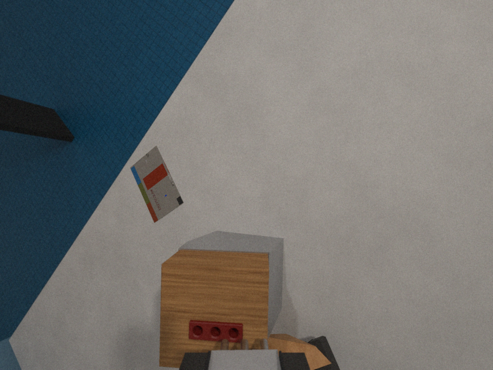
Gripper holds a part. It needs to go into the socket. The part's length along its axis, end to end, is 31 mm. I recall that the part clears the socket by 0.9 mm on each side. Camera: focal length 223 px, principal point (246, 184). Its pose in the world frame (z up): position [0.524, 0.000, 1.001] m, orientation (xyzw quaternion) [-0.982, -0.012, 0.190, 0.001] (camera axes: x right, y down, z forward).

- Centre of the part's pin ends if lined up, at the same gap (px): (213, 339)

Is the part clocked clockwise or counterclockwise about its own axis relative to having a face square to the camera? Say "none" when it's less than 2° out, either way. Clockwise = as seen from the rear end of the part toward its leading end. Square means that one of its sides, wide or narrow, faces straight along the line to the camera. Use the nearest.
none
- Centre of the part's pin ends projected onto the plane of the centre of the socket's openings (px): (245, 335)

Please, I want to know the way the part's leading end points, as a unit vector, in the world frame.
[-0.39, 0.10, -0.92]

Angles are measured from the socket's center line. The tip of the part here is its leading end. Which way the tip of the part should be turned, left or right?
It should be turned to the right.
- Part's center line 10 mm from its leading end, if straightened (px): (243, 354)

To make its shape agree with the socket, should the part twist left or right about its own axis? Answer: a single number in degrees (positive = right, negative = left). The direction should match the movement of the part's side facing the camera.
1
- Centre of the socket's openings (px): (215, 332)
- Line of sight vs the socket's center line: 35°
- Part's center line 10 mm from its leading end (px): (244, 356)

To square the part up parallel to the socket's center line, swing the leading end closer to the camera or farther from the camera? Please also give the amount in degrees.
5° farther
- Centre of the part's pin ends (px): (244, 342)
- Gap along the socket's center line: 6.4 mm
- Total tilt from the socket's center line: 8°
